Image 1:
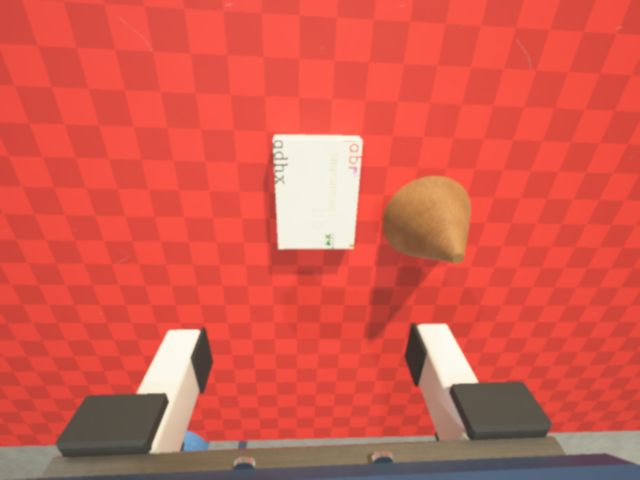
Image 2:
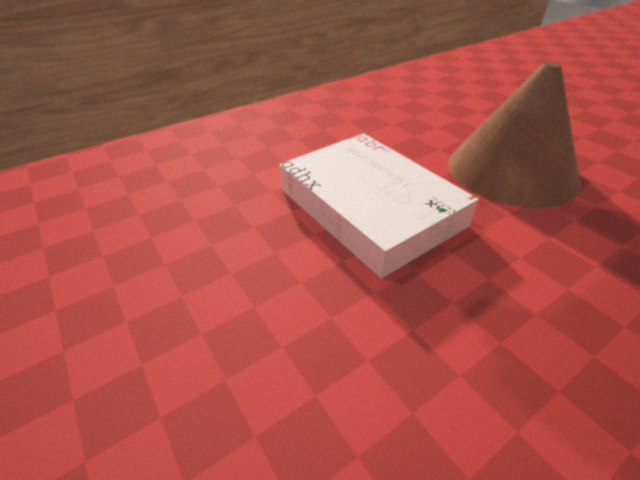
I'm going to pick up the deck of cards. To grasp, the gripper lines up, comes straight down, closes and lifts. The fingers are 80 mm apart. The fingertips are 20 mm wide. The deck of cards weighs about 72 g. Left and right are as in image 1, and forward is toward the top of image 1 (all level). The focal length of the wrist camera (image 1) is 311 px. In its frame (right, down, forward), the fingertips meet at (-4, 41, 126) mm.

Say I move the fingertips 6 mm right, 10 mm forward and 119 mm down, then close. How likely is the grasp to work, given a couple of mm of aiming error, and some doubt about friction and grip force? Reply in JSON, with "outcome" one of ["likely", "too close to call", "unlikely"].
{"outcome": "unlikely"}

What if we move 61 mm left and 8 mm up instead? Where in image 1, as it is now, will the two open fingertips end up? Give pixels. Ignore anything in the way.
(36, 368) and (255, 361)

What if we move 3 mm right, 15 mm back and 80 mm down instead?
(250, 264) and (373, 262)
